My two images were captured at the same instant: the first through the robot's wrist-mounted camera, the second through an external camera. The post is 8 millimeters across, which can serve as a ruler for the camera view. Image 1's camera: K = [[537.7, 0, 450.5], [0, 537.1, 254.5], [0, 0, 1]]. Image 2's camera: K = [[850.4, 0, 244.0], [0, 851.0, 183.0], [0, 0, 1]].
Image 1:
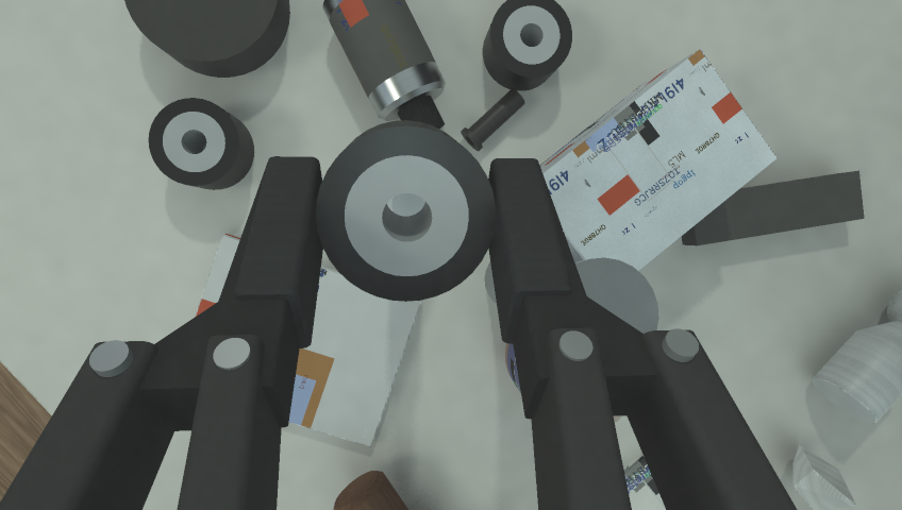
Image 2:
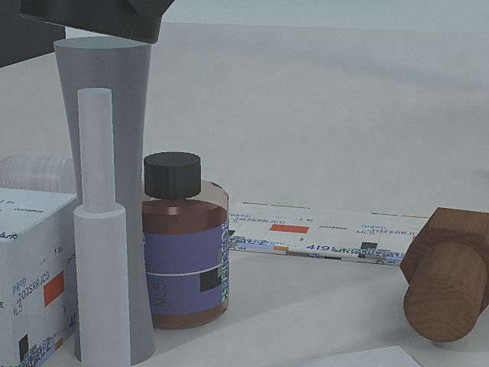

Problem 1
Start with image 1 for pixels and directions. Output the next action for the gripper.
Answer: Swing the held item's back end 14 degrees toward the top of the picture, pivoting on its lower end. Move the held item 1 mm right and 1 mm toward the bottom of the picture. Then guide it straight on.
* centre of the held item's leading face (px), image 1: (405, 196)
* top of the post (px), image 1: (408, 204)
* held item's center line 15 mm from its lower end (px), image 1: (406, 210)
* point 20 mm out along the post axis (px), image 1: (409, 199)
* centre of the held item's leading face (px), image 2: (88, 31)
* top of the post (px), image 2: (94, 90)
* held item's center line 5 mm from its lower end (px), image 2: (92, 9)
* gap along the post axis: 14 mm
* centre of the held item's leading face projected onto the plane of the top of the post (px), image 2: (91, 91)
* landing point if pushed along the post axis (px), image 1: (405, 199)
